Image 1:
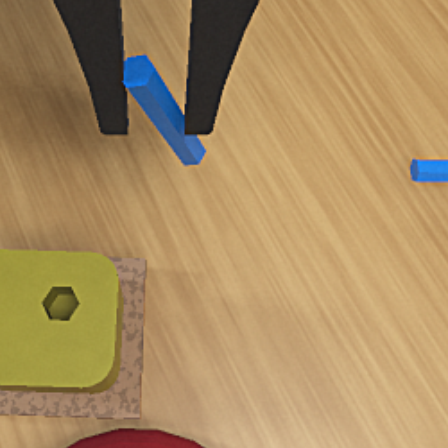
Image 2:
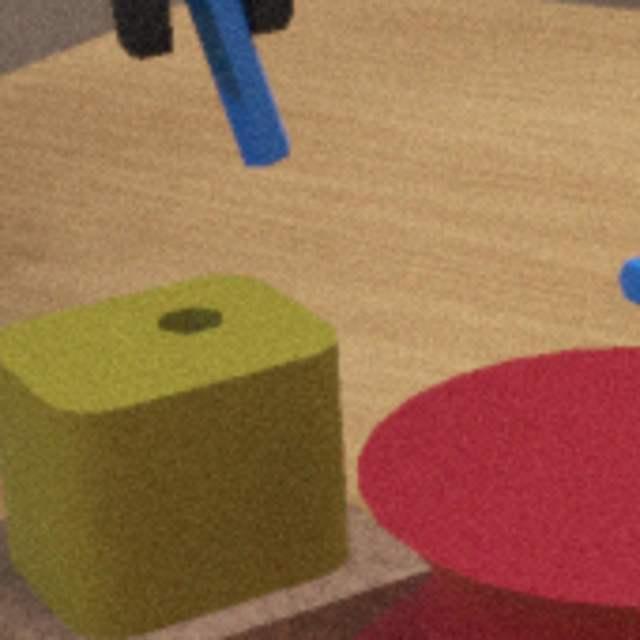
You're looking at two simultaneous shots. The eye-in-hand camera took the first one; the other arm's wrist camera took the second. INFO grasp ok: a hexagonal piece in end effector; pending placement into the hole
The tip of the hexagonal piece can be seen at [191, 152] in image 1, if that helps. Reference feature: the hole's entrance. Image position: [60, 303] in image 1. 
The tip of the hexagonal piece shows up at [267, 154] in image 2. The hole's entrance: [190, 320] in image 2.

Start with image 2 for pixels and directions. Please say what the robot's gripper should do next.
Swing the hexagonal piece's top 14 deg to the right and 8 deg further from the camera, pivoting on its tip. Move the hexagonal piece 10.7 mm to the left and 42.9 mm nearer to the camera. Then guide it straight in.
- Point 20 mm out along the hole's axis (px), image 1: [46, 285]
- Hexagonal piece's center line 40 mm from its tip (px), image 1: [138, 74]
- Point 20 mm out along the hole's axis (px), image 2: [177, 151]
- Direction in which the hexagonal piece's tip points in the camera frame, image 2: [0.30, 0.87, 0.40]
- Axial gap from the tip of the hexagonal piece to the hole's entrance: 4.6 mm
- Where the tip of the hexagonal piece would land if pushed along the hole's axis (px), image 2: [269, 188]
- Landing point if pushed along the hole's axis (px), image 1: [190, 159]
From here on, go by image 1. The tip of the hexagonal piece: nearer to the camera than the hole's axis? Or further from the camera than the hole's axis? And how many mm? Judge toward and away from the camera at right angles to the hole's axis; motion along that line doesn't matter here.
Further, 28.7 mm
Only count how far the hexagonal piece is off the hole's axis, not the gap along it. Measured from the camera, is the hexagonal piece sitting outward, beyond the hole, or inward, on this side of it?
Outward
